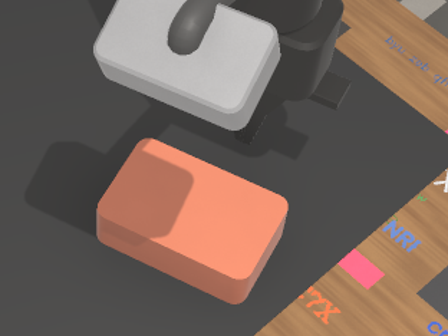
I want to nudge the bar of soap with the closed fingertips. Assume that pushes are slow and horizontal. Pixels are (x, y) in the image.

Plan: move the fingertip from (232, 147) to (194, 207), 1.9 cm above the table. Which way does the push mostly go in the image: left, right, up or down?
down

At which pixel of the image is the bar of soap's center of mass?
(191, 219)

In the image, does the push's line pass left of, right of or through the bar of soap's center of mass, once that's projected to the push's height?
Through it

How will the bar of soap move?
It slides along with almost no turn.
